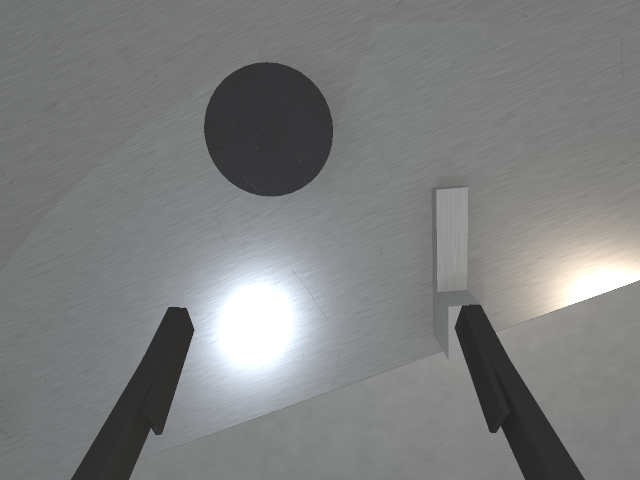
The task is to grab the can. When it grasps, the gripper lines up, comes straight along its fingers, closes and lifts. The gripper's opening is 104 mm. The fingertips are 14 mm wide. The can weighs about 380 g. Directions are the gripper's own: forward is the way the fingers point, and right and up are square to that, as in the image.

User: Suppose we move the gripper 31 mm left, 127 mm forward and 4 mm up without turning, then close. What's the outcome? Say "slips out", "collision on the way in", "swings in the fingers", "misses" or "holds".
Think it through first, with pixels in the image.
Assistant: Open fingertips: (193, 158) and (354, 156)
Their height above the table: 86 mm
Way in: clear.
The fingers overlap it by 30 mm from their tips.
Width at the pads: 70 mm
Once gripped, the pads press on it about 15° from head-on.
Weight: about 380 g
Center of mass: (279, 134)
The pads can hold that.
Answer: holds

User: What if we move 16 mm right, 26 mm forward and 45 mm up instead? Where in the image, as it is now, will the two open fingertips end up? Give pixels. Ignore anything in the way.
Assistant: (225, 183) and (508, 179)

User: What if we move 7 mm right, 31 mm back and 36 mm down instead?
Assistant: (209, 441) and (477, 440)

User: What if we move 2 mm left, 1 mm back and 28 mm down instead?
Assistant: (200, 361) and (439, 359)

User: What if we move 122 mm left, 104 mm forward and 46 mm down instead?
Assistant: (68, 242) and (219, 241)
